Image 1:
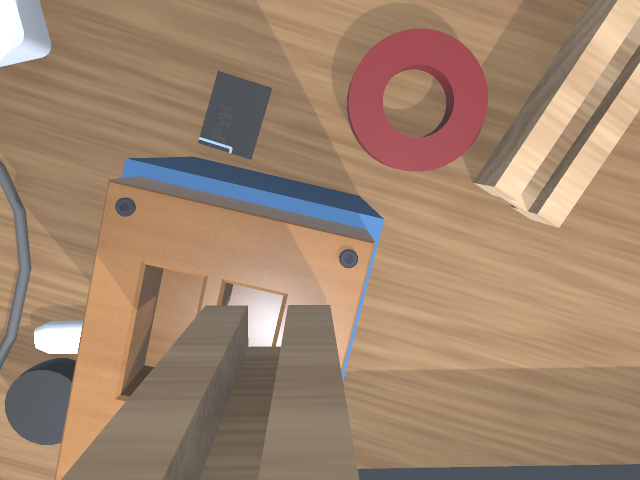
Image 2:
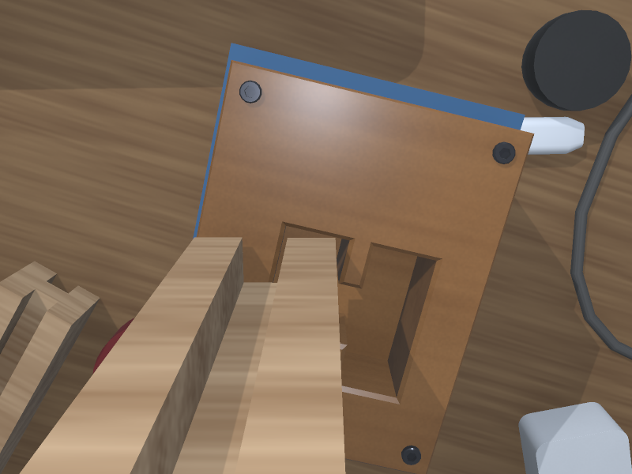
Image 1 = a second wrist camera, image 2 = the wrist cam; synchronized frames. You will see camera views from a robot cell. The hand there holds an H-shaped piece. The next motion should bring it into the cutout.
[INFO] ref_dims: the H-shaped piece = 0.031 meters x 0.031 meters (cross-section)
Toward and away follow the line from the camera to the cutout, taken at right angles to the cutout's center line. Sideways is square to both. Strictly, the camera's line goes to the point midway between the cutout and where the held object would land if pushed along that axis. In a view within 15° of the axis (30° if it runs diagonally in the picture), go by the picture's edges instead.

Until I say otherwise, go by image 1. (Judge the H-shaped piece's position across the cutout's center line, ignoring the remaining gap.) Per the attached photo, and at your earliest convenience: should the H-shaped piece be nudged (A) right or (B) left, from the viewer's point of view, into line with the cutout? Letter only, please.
B

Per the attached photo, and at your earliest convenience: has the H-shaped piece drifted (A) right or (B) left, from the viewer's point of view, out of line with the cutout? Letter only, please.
A

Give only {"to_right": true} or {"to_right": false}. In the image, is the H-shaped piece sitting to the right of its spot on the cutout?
{"to_right": true}

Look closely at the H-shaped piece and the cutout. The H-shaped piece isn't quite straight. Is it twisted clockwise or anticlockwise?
anticlockwise

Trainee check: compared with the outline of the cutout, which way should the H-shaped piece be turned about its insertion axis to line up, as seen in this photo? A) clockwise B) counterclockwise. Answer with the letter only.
A

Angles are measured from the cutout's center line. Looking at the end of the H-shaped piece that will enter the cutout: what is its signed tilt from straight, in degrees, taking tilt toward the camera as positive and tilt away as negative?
-3°

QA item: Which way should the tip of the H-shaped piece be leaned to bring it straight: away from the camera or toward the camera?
The tip should be leaned 3° toward the camera.

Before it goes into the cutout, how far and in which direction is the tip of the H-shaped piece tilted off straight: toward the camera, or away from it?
3° away from the camera
